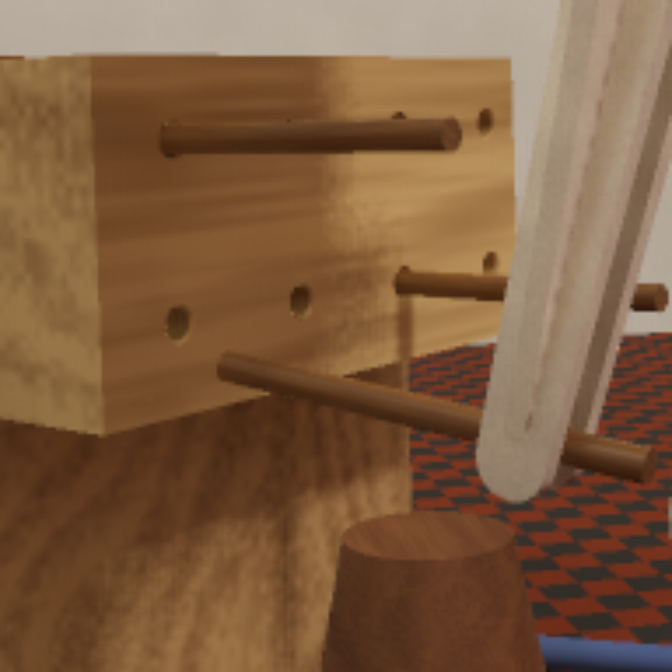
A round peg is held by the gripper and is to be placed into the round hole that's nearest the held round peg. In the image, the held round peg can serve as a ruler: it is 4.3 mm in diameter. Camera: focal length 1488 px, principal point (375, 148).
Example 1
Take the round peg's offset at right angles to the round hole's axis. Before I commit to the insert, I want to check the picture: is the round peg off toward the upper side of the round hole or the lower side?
It's off toward the lower side in the picture.
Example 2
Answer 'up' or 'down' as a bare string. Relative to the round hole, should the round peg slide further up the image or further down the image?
up
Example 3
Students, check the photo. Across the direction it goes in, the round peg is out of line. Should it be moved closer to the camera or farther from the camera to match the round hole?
Farther
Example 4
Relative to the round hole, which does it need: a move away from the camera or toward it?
away
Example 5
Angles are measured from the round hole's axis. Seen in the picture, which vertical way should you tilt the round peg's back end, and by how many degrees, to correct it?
Up, 6°
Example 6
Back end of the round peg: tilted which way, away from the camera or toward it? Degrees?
Away from the camera, 7°
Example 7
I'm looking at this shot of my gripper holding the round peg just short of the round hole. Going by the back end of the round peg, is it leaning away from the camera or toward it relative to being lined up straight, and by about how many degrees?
Away from the camera, 7°
